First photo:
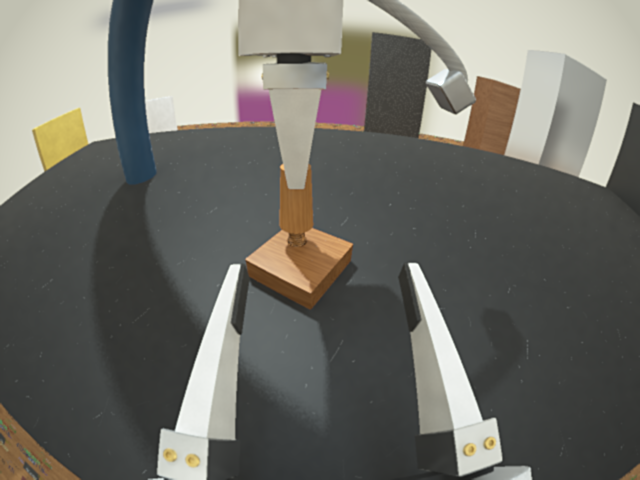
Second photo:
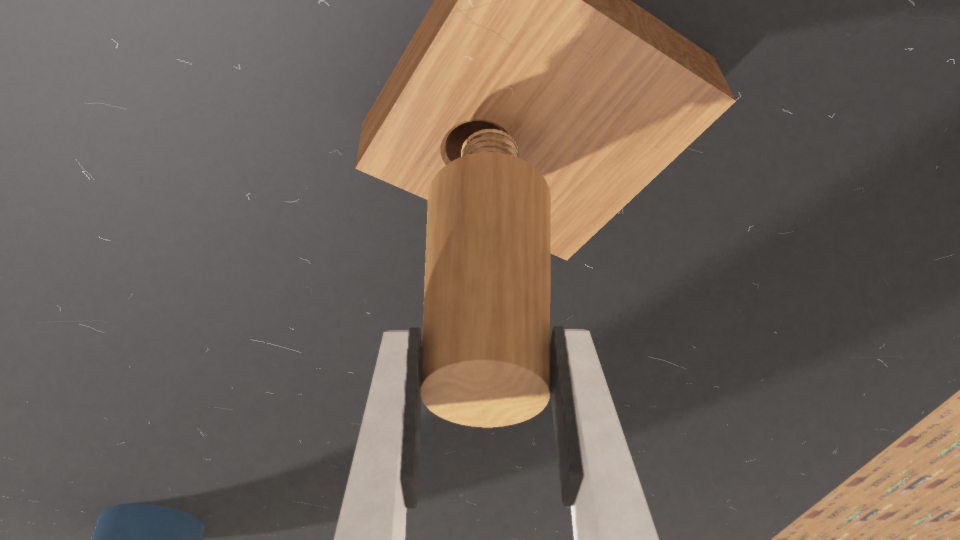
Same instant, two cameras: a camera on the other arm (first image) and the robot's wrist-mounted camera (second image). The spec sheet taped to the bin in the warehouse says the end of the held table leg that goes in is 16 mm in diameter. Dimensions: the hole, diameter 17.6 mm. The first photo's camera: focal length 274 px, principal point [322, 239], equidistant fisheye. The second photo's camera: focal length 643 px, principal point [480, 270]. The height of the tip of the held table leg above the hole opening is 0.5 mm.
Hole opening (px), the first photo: [297, 240]
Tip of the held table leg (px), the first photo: [296, 242]
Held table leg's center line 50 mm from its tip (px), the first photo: [296, 195]
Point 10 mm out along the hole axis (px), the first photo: [296, 232]
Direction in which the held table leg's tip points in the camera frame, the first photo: [-0.04, 0.82, 0.57]
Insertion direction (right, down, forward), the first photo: [-0.04, 0.79, 0.61]
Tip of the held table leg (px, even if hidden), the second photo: [490, 151]
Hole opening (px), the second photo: [477, 150]
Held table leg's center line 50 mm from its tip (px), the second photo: [487, 291]
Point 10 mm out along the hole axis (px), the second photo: [477, 174]
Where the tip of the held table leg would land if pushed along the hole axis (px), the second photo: [490, 149]
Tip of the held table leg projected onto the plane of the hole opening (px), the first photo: [296, 242]

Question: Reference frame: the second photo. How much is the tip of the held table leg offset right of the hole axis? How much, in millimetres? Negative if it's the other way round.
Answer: +3.6

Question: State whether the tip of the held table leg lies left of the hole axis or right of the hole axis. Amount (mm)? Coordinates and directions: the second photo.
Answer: Right, 3.6 mm

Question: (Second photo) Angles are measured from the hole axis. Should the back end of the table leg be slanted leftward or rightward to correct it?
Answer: It should be slanted rightward.
